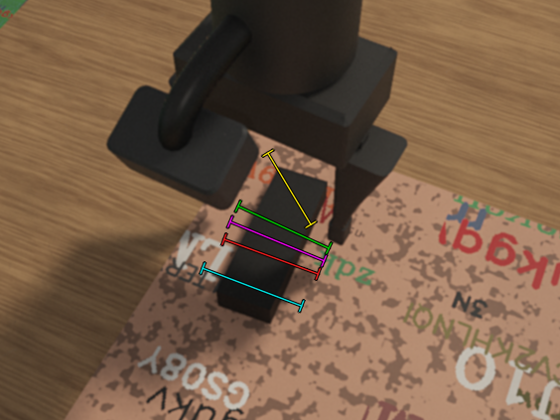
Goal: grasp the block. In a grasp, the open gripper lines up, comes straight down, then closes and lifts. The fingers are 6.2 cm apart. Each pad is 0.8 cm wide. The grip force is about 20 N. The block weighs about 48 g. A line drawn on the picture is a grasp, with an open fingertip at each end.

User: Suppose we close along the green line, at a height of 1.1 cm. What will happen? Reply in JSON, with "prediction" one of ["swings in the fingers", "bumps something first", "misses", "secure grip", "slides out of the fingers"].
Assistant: {"prediction": "secure grip"}
